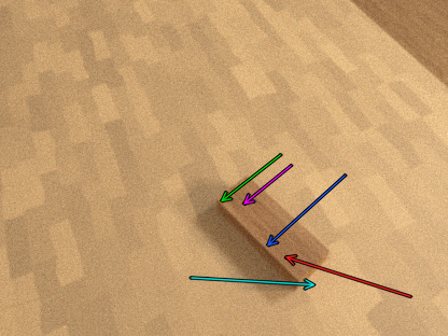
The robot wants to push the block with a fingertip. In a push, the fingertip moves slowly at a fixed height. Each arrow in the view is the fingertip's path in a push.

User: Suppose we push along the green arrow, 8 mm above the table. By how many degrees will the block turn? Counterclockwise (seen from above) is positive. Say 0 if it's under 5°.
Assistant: 39
